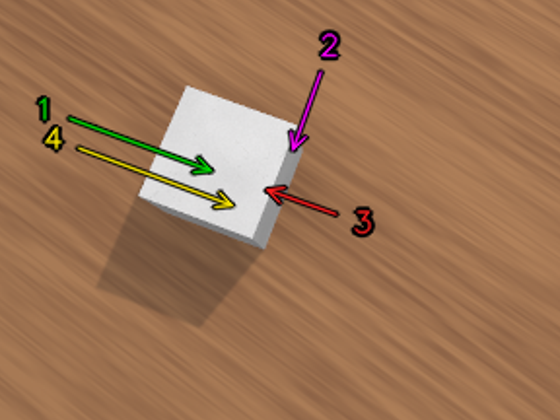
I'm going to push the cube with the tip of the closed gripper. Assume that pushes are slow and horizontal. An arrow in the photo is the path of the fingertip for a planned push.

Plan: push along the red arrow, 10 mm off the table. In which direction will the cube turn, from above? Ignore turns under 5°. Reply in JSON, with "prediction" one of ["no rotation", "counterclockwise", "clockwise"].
{"prediction": "no rotation"}

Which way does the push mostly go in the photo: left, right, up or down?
left

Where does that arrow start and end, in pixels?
From (336, 214) to (267, 190)
